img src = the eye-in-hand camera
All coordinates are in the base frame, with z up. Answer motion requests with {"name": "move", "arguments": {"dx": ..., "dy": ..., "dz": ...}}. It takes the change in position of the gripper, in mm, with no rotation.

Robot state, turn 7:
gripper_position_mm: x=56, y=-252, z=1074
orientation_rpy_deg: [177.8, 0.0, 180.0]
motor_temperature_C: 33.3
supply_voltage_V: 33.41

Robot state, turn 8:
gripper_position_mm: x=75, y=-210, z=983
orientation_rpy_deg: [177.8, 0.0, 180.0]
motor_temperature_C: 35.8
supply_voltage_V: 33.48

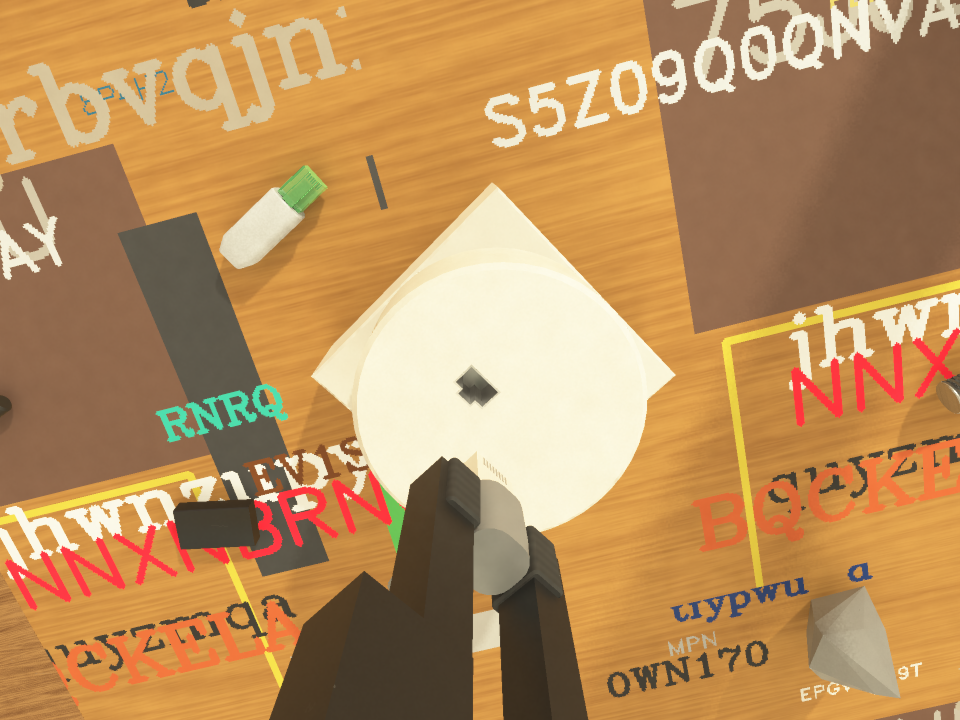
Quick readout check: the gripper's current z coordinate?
983 mm
